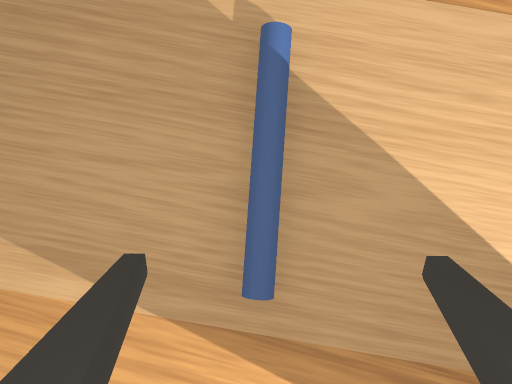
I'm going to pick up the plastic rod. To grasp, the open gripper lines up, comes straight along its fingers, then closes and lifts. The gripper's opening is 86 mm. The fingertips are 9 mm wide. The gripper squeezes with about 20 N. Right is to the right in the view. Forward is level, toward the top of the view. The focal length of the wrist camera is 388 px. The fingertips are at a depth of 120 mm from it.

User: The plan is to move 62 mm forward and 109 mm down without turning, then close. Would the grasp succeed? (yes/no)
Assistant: yes

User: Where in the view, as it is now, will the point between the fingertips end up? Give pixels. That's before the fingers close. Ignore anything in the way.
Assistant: (269, 136)

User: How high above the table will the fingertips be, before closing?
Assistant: 8 mm

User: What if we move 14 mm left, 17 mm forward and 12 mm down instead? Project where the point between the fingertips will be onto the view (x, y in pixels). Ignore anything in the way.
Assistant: (240, 208)

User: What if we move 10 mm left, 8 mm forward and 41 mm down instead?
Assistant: (254, 233)

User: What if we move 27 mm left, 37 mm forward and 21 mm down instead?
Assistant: (207, 155)

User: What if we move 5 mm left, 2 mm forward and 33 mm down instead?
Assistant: (265, 248)

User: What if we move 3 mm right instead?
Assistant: (295, 264)

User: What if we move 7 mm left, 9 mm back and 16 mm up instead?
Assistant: (263, 305)

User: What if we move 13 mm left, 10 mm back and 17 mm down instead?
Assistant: (243, 287)

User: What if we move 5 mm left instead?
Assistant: (267, 264)
